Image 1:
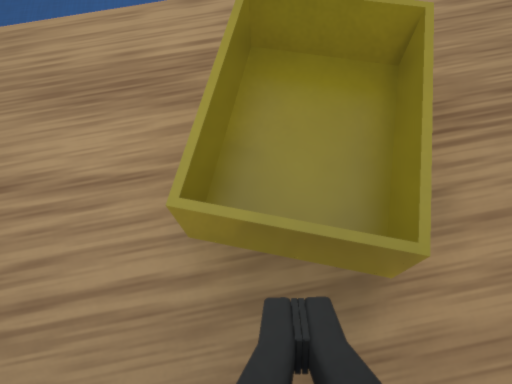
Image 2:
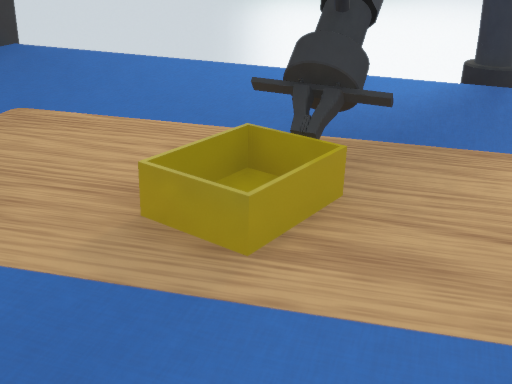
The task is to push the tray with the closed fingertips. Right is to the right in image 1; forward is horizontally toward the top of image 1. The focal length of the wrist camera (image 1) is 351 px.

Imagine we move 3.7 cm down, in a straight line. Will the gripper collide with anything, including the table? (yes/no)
yes

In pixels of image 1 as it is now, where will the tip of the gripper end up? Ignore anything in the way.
(291, 321)

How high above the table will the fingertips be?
-0.6 cm
